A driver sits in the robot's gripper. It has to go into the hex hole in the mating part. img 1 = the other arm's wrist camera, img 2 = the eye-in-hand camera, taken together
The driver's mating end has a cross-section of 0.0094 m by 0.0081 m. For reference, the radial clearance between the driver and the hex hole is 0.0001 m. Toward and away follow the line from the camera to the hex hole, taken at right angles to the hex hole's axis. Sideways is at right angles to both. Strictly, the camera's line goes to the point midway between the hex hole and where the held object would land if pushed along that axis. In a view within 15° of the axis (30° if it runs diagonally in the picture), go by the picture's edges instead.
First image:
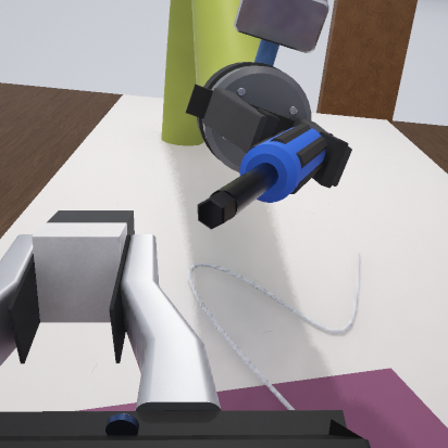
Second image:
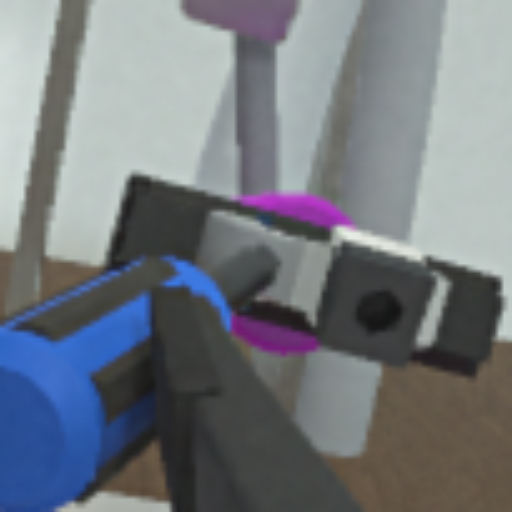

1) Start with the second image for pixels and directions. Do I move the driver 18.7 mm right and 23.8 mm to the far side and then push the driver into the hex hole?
Not yet. Swing the driver's rear end 15.0° right and 14.5° to the far side, pivoting on its tip. Then make that move, and push it straight in.
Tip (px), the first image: [210, 214]
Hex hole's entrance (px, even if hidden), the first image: [98, 248]
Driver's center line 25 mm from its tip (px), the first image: [238, 194]
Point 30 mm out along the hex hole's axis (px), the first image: [116, 219]
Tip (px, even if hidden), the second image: [259, 265]
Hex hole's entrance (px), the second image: [378, 313]
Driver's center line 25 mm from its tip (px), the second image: [223, 288]
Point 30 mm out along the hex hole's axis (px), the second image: [405, 366]
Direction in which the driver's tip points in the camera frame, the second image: [0.31, -0.17, 0.94]
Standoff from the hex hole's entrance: 11.7 mm
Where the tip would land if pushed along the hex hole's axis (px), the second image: [254, 247]
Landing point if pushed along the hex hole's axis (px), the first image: [209, 225]
